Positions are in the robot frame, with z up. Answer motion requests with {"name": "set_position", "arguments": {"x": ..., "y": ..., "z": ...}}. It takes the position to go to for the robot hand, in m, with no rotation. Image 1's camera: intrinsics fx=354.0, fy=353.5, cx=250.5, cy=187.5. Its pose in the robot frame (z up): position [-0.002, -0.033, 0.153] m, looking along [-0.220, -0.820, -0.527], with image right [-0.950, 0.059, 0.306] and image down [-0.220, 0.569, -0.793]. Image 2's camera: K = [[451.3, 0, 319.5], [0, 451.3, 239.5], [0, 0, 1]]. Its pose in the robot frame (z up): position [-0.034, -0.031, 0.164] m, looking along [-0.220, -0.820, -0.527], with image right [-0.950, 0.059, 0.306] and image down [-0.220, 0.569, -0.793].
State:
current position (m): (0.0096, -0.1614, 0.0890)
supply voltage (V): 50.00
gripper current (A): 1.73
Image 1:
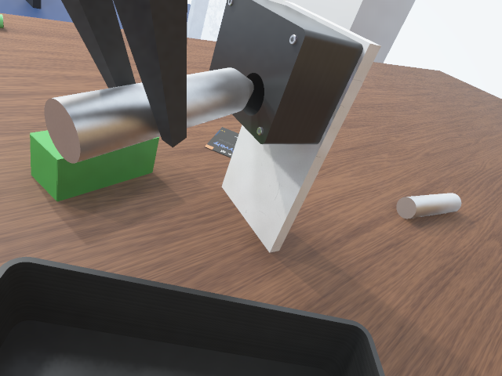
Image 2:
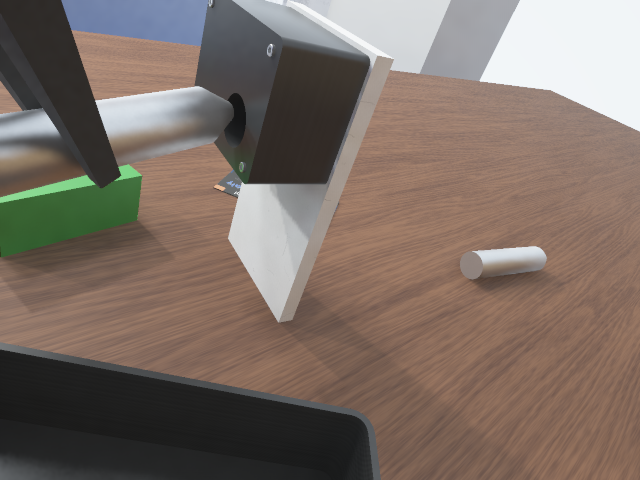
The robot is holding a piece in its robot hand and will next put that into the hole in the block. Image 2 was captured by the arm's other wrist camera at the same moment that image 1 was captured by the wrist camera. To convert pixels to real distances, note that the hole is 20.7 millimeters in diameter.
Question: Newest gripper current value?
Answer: 1.73 A
